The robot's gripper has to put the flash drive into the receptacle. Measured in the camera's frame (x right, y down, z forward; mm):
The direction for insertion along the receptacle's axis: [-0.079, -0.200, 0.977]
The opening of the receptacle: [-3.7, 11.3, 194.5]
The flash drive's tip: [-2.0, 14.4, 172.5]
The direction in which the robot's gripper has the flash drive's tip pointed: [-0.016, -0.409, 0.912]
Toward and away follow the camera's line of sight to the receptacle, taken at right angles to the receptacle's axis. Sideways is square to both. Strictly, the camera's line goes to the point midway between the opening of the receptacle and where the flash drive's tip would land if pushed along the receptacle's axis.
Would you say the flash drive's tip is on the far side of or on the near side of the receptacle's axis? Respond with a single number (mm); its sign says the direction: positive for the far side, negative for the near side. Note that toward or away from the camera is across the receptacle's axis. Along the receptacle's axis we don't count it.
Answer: -1.3

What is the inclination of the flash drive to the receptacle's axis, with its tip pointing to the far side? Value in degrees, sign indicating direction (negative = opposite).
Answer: -12

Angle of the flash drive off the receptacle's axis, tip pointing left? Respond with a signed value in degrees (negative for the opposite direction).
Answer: -6
